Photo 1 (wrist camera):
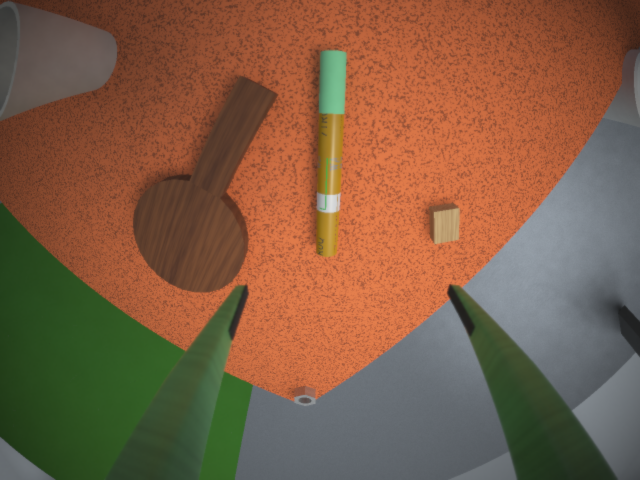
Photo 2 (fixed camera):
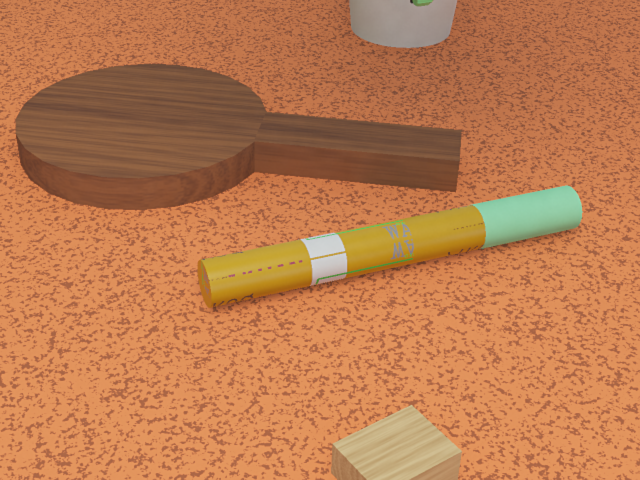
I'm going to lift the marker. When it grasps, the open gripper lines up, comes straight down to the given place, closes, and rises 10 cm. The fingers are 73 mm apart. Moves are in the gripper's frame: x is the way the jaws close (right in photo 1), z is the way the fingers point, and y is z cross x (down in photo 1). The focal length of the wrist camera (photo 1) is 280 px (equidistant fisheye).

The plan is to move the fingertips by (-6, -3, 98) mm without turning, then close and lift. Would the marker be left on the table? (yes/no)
yes

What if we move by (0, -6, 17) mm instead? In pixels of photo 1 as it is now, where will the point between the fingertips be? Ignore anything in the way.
(348, 251)

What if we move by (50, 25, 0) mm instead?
(459, 332)

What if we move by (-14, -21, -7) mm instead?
(307, 247)

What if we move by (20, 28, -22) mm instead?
(404, 386)
